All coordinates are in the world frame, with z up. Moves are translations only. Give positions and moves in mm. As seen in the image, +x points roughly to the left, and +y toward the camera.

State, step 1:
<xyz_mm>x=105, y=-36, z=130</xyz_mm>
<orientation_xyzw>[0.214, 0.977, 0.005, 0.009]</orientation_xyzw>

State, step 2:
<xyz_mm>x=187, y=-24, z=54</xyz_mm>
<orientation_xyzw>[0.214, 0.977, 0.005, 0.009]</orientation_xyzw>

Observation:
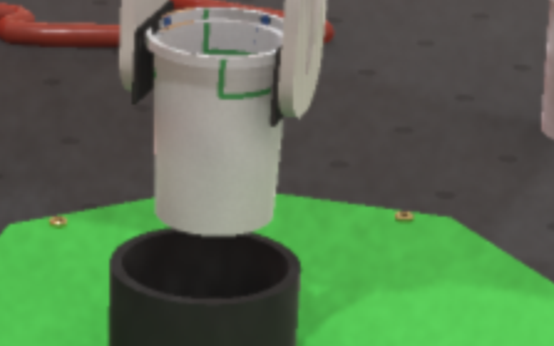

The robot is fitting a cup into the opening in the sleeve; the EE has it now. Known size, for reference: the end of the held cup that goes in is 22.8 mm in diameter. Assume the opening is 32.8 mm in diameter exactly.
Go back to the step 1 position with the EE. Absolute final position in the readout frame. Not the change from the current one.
x=105, y=-36, z=130
